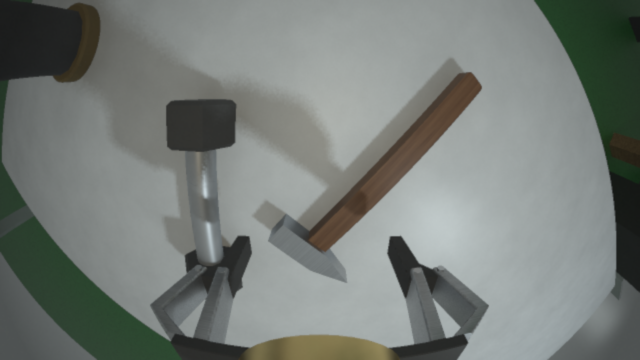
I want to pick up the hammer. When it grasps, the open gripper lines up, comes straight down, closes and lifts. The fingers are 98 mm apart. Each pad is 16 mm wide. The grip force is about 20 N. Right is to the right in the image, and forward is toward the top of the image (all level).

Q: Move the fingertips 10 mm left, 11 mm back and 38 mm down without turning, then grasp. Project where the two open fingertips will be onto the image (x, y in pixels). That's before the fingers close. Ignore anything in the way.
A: [252, 231] and [365, 232]

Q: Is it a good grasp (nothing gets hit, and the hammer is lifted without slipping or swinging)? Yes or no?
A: Yes

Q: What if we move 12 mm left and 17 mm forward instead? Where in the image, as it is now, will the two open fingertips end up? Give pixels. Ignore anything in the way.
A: [231, 223] and [374, 224]

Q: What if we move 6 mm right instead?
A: [258, 244] and [395, 244]

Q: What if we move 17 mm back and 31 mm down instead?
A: [262, 242] and [377, 242]

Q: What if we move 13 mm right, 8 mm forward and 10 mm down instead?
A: [269, 229] and [402, 228]

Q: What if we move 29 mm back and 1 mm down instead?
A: [256, 275] and [382, 275]

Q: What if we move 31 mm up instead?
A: [239, 272] and [399, 272]

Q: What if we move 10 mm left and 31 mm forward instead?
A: [231, 205] and [379, 205]
